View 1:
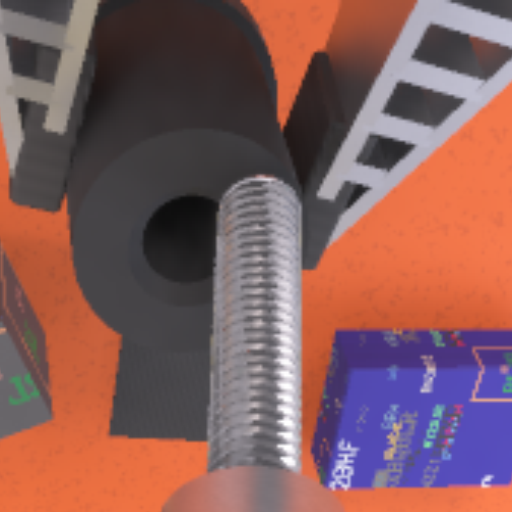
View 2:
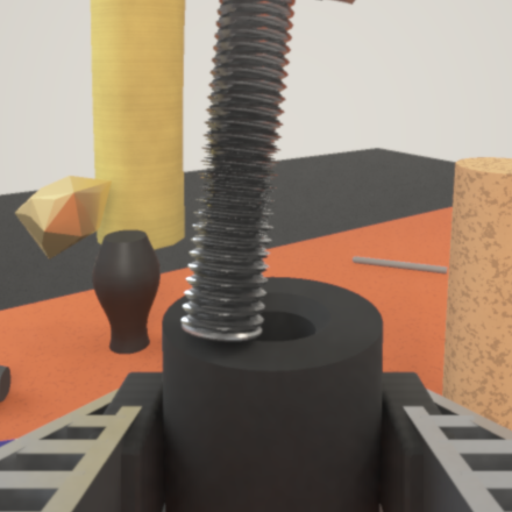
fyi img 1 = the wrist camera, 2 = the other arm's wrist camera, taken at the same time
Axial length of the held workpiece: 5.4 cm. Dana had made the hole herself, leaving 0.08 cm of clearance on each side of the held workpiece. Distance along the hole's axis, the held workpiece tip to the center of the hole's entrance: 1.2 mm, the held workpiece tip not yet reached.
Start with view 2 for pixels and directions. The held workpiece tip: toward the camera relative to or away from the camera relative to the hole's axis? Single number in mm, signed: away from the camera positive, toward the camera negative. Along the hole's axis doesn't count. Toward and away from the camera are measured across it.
-7.1
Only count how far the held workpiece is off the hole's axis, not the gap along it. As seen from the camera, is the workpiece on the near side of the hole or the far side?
near
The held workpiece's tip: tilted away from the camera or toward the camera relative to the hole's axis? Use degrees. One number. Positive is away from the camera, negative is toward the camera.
-11
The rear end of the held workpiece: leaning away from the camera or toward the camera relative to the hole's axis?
away
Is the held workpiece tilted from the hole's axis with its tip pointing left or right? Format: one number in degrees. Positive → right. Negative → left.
-6
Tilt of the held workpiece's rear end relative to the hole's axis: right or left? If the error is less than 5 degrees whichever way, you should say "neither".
right
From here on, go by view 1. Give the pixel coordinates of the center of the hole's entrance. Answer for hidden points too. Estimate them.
(191, 249)
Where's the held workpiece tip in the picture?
(259, 209)
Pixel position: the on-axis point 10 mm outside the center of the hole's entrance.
(200, 298)
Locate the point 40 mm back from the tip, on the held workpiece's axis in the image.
(253, 482)
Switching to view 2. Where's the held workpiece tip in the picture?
(221, 330)
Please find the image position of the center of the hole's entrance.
(272, 314)
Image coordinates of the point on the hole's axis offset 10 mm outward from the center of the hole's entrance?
(272, 241)
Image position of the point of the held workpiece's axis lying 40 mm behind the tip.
(256, 10)
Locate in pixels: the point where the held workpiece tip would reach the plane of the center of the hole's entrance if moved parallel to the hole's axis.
(221, 340)
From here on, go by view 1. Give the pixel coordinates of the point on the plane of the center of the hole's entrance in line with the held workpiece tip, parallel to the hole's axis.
(258, 204)
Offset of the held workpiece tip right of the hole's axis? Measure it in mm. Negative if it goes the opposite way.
9.1
